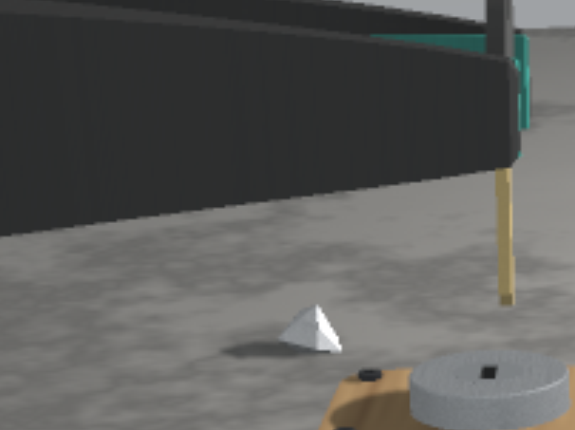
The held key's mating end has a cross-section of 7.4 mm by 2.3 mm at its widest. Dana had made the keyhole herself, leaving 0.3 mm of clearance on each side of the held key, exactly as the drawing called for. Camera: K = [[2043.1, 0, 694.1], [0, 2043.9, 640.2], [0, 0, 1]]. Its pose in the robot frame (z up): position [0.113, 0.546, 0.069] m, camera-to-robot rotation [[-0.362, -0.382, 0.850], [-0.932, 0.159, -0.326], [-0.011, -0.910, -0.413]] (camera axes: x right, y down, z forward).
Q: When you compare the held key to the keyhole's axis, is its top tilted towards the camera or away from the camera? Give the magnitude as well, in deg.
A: 5.3° towards

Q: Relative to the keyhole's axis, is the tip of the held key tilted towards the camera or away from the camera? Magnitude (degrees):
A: 5.3° away

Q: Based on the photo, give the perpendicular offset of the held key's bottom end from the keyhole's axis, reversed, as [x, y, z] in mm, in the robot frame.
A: [-1.3, 4.5, 0.0]

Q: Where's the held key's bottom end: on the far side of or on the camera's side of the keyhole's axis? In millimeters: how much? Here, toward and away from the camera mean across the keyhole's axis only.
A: 2.4 mm to the far side

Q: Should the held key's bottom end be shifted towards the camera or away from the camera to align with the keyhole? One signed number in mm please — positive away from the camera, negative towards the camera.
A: -2.4

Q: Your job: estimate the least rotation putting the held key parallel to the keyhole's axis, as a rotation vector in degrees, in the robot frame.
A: [0, 5, 0]

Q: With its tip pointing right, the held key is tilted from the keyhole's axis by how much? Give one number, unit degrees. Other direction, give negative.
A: -1.2

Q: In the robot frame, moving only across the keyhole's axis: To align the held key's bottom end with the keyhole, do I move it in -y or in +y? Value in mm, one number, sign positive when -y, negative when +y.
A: -4.5

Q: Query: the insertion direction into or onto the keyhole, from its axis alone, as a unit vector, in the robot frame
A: [0.00, 0.00, -1.00]

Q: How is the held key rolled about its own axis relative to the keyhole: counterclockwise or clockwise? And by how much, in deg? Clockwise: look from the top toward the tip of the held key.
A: Hard to tell from this view: probably between 10.0° clockwise and 24.0° counterclockwise. I'd look again from closer, or from another side.
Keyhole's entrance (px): (488, 372)
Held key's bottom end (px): (506, 303)
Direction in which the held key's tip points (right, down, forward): [-0.02, 0.87, 0.49]
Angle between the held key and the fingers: 90.4°
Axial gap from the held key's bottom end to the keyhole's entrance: 12.0 mm
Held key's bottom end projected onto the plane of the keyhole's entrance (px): (510, 367)
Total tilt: 5.4°
